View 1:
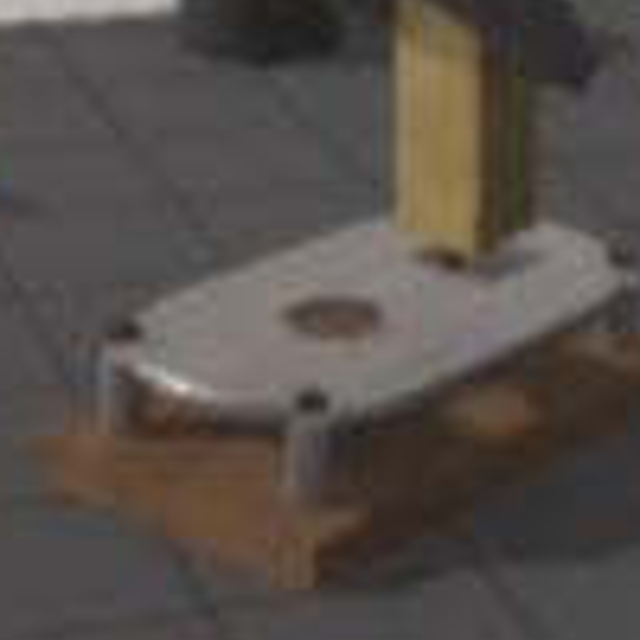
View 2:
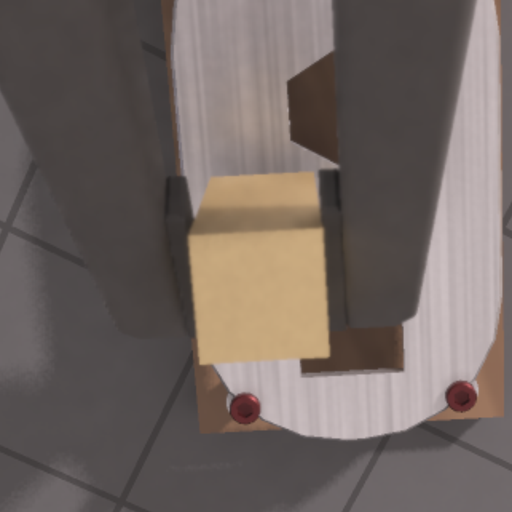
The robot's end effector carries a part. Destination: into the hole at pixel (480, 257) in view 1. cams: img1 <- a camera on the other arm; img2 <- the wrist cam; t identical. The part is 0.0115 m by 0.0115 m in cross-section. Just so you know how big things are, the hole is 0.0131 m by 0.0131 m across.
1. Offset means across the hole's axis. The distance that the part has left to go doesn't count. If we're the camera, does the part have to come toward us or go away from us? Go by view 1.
away from us
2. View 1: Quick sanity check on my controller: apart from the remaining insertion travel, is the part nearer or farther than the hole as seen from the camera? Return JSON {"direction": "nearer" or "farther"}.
{"direction": "nearer"}
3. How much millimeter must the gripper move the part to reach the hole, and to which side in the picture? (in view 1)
2 mm to the right
